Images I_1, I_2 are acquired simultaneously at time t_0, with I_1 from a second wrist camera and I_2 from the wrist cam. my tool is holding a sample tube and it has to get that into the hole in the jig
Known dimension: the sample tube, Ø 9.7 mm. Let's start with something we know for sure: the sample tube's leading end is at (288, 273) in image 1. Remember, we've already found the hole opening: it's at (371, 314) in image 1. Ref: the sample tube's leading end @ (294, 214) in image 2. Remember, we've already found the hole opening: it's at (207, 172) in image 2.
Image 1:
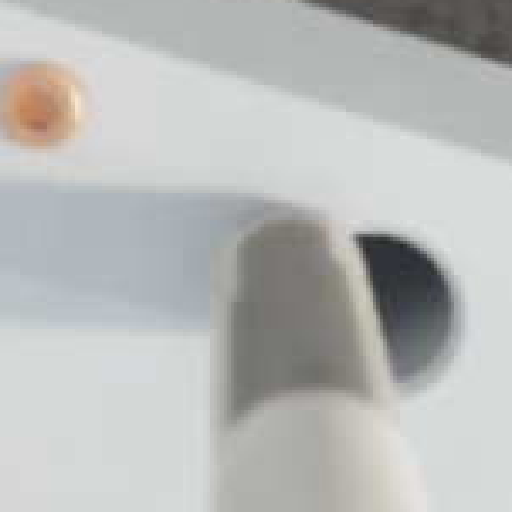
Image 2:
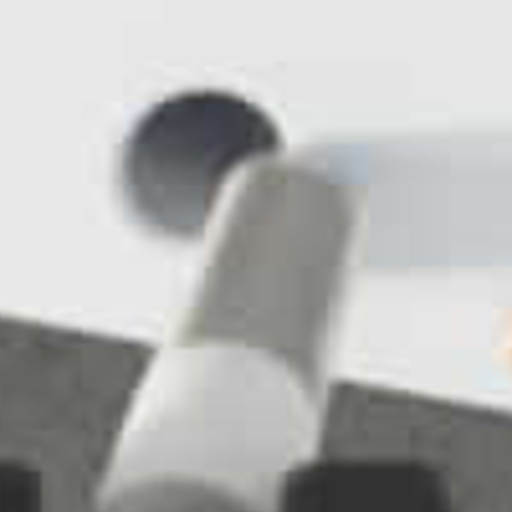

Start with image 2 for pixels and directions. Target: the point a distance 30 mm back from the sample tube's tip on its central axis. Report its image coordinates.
(221, 438)
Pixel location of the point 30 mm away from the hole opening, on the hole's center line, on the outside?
(219, 391)
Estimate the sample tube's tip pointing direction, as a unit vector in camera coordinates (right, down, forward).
[0.18, -0.45, 0.87]
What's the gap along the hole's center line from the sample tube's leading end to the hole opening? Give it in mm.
0.9 mm
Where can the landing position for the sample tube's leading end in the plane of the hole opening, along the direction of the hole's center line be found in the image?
(293, 208)
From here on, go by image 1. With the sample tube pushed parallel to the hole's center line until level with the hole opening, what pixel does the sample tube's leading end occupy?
(290, 268)
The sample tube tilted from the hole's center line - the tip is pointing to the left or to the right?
left
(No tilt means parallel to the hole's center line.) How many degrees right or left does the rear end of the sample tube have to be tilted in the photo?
10° left.
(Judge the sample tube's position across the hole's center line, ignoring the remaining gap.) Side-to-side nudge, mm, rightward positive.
6.0 mm
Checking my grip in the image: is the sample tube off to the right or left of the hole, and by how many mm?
Left, 6.0 mm
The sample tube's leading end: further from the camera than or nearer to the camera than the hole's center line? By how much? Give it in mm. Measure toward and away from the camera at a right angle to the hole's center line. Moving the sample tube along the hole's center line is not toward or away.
nearer, 1.3 mm
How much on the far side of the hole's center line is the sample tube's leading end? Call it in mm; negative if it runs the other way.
-1.3
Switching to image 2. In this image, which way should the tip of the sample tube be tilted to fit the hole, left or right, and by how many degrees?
Left, 10 degrees
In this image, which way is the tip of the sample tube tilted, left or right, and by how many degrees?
Right, 10 degrees
